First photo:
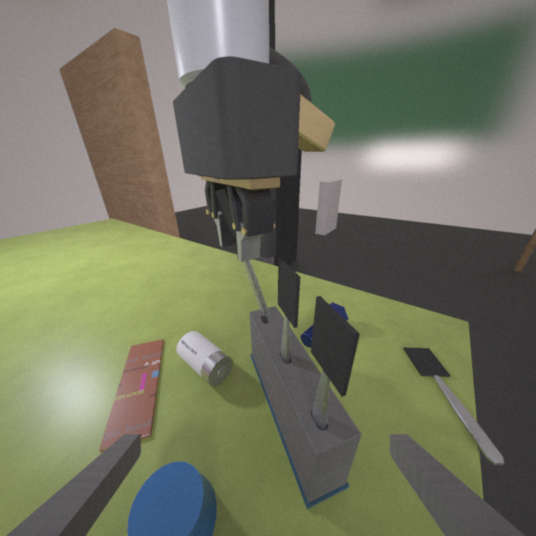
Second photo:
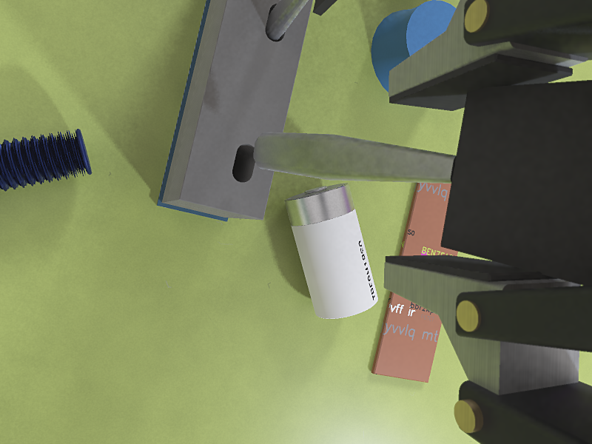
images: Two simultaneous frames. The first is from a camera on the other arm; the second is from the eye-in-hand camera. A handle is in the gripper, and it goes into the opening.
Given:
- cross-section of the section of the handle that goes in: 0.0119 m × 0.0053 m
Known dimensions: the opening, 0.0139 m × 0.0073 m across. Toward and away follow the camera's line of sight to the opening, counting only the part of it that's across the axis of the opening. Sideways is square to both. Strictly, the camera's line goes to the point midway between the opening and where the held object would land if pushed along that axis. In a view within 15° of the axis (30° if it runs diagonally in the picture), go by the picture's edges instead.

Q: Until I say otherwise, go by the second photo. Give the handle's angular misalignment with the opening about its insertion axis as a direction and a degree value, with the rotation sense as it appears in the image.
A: anticlockwise 9 deg

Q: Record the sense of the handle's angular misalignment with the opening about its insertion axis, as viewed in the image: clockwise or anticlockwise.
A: anticlockwise

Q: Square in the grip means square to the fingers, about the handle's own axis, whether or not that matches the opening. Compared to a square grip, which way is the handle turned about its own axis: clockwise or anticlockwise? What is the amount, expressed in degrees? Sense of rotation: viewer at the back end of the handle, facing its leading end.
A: Clockwise, 2°

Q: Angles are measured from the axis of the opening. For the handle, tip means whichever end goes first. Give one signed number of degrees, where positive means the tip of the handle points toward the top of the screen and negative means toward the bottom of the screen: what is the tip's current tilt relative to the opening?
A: 13

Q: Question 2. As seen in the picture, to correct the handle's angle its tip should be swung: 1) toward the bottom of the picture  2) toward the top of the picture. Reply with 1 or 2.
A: 1

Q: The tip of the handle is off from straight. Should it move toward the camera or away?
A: away

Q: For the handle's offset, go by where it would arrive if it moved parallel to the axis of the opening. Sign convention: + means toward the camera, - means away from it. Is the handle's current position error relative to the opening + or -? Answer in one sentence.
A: The error is -.

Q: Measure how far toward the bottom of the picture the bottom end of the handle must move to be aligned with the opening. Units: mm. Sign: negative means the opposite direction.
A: 2.4
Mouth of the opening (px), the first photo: (264, 319)
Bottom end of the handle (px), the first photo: (265, 312)
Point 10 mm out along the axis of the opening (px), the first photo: (264, 311)
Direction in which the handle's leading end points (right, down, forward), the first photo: [0.29, 0.86, 0.43]
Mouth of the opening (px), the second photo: (244, 163)
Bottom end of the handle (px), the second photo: (258, 150)
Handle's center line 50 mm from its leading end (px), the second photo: (359, 160)
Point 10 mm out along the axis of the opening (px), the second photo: (252, 160)
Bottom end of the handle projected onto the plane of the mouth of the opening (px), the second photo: (248, 154)
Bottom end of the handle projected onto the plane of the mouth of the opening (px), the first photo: (265, 321)

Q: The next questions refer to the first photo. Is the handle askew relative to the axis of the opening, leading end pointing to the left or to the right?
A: Right

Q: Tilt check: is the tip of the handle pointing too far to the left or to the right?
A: right
